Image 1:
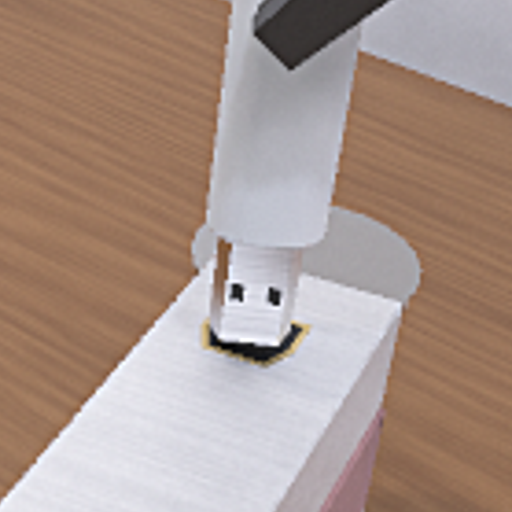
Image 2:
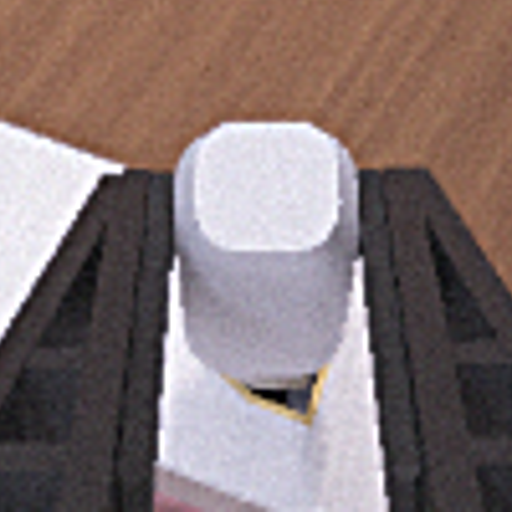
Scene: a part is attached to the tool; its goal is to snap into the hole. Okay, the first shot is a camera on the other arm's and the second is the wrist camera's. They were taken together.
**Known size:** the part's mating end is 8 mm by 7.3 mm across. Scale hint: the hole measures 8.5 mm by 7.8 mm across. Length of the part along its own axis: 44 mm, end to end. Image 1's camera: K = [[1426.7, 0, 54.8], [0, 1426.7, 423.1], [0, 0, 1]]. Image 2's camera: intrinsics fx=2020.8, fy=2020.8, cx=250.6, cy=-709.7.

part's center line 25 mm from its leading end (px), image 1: x=285, y=86
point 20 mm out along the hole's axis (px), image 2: x=275, y=282
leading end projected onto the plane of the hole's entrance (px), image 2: x=263, y=341
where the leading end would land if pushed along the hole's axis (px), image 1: x=246, y=341
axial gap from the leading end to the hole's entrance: 2.0 mm

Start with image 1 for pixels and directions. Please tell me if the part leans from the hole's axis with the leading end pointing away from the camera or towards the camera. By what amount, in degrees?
towards, 1°

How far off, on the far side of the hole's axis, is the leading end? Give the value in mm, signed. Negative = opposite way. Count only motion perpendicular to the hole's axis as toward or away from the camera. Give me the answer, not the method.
-1.3
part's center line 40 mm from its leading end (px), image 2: x=266, y=200
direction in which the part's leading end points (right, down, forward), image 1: [-0.05, 0.80, 0.60]
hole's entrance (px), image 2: x=278, y=345
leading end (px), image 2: x=262, y=335

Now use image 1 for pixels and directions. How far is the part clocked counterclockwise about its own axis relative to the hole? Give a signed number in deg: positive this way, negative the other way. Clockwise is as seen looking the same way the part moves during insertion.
20

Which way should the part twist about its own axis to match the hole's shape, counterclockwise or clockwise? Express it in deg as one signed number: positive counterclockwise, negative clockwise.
-20
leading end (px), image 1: x=248, y=324
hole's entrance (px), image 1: x=250, y=334
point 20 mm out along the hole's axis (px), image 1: x=275, y=154

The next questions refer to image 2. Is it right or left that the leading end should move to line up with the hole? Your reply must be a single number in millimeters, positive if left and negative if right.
-1.3
